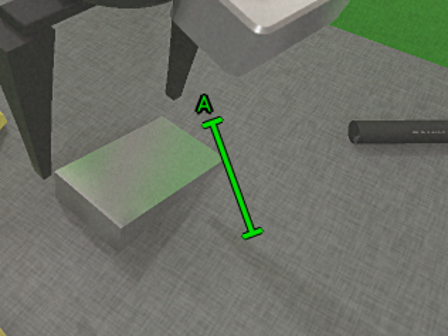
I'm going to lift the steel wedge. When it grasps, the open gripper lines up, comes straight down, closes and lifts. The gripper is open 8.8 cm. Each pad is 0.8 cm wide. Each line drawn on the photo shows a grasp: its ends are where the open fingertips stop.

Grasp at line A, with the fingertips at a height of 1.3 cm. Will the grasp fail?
Yes.
